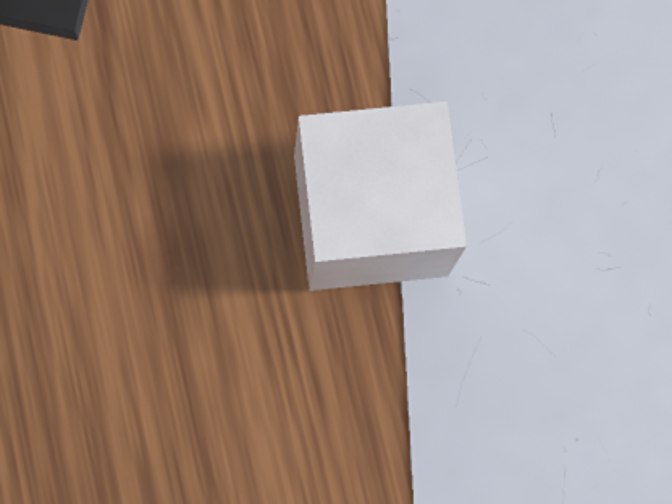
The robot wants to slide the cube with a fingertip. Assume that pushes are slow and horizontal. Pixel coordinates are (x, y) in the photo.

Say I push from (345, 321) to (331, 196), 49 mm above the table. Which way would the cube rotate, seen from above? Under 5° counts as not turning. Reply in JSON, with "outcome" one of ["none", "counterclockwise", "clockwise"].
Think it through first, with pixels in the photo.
In the photo, it goes mostly up.
The center of mass is at (375, 199). Projected to the push's height, it's at (380, 184).
The push's line passes left of the center of mass.
Pushing up, left of the center of mass, turns it clockwise.
Answer: {"outcome": "clockwise"}
